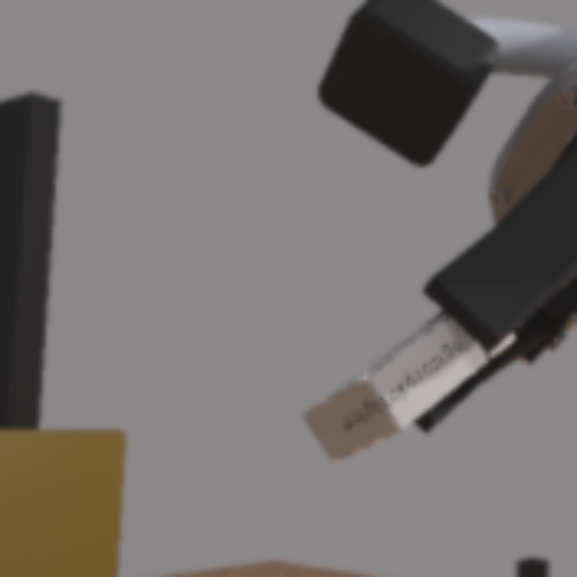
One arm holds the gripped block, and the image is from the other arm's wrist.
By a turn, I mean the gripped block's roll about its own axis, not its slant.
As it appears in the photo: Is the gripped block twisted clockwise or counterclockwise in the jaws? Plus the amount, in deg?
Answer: 17.5° clockwise
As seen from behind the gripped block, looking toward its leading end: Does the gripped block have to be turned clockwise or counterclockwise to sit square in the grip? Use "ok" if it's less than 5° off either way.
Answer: Clockwise
